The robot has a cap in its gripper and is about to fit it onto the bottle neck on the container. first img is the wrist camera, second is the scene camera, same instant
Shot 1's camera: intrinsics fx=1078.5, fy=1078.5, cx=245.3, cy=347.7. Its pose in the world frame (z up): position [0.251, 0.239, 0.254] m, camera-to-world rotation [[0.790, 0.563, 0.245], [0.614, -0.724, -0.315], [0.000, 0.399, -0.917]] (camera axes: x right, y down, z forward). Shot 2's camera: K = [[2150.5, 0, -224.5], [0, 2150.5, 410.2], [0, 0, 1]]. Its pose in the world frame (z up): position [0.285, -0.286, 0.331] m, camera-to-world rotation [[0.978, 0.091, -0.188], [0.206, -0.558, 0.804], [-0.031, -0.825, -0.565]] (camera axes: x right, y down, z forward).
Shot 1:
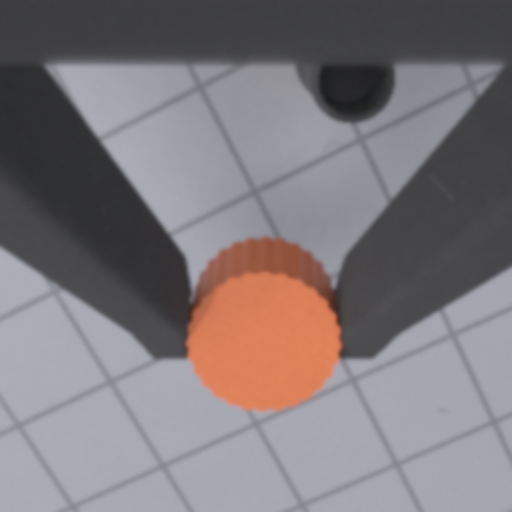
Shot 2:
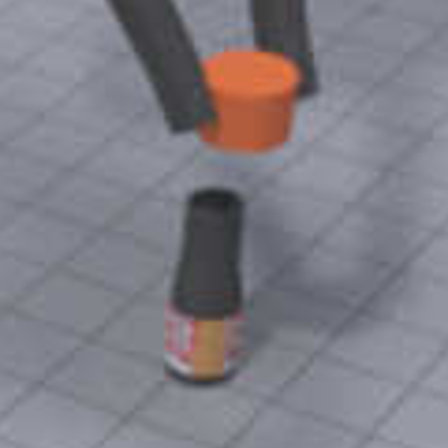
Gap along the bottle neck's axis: 37.9 mm
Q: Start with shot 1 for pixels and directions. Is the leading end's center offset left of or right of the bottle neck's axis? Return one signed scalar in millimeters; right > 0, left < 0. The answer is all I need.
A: -16.6
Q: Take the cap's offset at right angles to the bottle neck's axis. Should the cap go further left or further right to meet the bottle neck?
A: right
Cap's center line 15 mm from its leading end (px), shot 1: [263, 343]
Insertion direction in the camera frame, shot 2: [0.03, 0.82, 0.56]
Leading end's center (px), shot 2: [242, 129]
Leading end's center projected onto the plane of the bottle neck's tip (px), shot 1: [261, 233]
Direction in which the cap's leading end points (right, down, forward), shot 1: [0.02, -0.43, 0.90]
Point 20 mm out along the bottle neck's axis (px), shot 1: [364, 101]
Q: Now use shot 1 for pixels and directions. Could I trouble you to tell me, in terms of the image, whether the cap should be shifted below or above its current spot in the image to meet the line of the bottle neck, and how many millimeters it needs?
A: Above, 29.0 mm
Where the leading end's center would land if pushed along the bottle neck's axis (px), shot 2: [229, 265]
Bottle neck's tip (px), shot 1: [353, 81]
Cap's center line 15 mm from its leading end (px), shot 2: [248, 73]
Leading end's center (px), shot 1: [264, 303]
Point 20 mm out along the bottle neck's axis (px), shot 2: [222, 132]
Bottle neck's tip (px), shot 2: [215, 200]
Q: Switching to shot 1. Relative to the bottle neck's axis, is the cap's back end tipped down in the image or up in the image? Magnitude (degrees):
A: Down, 2°
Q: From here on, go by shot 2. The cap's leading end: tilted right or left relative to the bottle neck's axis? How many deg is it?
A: 0°
